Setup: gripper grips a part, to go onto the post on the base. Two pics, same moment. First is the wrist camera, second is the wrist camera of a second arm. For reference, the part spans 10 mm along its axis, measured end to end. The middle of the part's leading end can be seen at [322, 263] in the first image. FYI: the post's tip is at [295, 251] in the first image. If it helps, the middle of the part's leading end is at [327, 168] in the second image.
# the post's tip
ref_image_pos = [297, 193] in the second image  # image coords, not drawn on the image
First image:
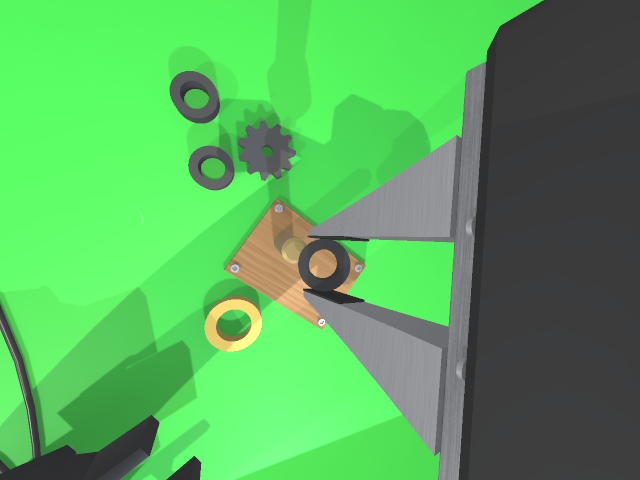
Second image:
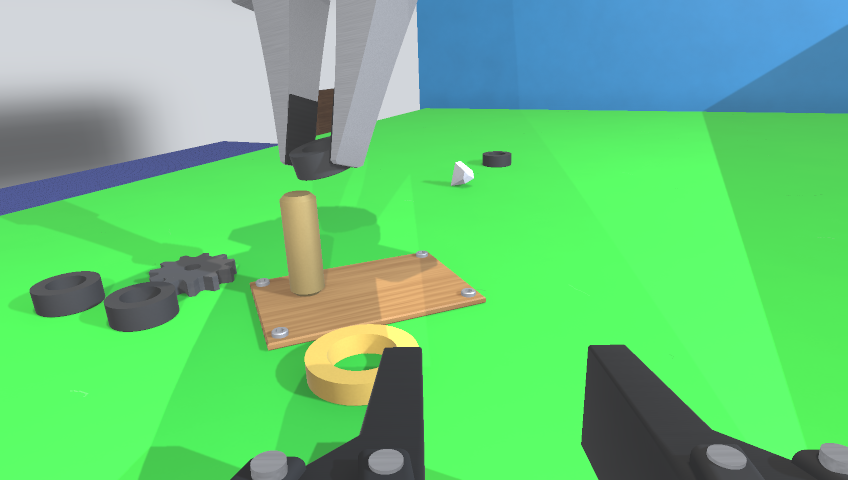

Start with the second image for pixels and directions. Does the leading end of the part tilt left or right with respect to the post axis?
right
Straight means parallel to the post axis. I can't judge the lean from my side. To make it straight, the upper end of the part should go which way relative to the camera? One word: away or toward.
away
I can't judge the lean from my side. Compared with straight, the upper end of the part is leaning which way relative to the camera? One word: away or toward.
toward
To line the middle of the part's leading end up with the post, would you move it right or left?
left
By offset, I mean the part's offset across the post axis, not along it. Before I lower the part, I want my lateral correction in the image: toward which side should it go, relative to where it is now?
The left.
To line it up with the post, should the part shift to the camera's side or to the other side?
the camera's side
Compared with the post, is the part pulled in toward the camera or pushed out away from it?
Pushed out
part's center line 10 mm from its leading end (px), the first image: [324, 264]
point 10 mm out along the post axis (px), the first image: [299, 253]
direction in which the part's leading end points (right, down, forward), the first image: [-0.09, 0.02, 1.00]
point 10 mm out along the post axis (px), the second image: [294, 170]
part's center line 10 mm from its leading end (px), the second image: [320, 146]
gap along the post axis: 0.85 cm
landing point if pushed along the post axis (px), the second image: [329, 187]
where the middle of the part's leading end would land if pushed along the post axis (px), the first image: [318, 260]
